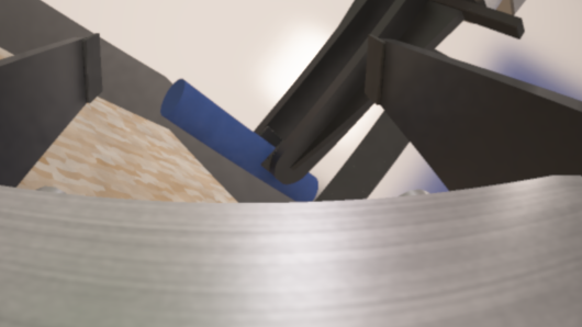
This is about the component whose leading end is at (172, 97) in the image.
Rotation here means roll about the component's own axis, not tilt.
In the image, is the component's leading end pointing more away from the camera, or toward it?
toward
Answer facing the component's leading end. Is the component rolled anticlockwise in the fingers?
yes
